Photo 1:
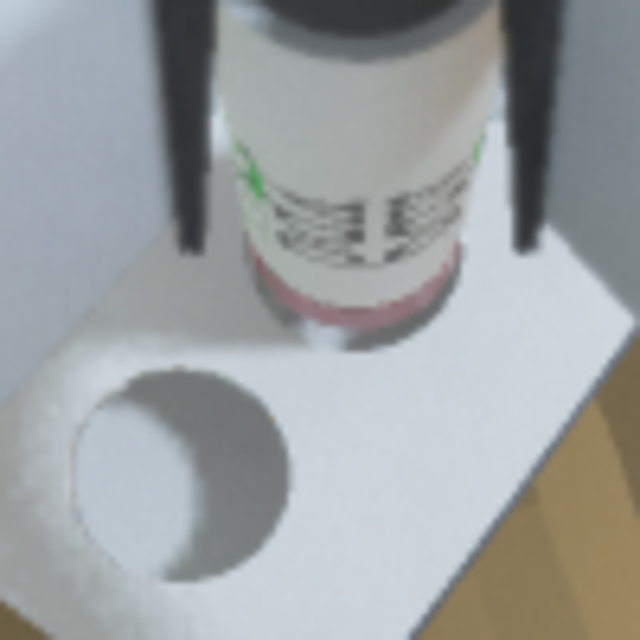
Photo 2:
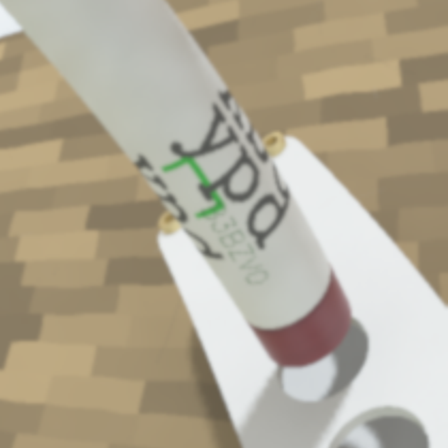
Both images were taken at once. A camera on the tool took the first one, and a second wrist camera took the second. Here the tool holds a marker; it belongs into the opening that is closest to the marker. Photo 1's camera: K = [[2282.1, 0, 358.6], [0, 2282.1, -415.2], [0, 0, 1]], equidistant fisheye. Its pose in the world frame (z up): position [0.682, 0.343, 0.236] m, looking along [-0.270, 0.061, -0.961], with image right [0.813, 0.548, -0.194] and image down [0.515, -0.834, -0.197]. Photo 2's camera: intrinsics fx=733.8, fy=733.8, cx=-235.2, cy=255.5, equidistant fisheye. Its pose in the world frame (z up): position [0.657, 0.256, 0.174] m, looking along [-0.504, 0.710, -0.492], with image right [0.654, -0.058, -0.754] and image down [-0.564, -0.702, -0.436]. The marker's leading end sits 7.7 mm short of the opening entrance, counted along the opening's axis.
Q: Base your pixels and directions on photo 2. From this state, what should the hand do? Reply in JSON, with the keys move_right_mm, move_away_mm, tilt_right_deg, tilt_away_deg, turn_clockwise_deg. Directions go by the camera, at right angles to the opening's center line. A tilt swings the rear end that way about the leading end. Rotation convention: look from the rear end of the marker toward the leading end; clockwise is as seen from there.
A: {"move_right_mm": -0.1, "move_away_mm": 0.1, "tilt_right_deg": 0, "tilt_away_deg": -1, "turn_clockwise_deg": 0}
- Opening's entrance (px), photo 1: (355, 245)
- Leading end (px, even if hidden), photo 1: (355, 229)
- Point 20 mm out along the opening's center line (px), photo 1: (355, 196)
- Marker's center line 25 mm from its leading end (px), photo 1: (356, 157)
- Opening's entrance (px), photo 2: (322, 355)
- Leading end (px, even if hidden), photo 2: (308, 329)
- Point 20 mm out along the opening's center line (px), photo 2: (281, 282)
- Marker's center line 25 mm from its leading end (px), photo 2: (248, 227)
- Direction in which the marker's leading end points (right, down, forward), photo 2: [0.73, 0.65, 0.22]
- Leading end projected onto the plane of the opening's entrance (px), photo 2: (323, 355)
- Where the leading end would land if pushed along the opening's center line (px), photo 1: (355, 246)
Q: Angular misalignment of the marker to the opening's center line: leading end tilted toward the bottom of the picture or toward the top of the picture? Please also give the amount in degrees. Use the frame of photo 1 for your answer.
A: 1 degree down
